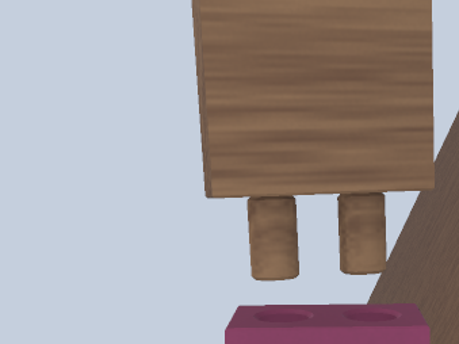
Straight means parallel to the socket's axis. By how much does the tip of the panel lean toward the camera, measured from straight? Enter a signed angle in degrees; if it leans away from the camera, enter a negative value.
3°
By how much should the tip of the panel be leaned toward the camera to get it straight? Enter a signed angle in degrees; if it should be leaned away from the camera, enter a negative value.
-3°
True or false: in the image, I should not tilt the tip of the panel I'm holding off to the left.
False
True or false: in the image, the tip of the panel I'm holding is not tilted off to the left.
True
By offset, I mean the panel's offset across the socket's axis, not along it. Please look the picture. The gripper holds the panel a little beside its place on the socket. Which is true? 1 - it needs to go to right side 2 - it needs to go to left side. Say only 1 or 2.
1
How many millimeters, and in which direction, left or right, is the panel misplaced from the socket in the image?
1.2 mm, left
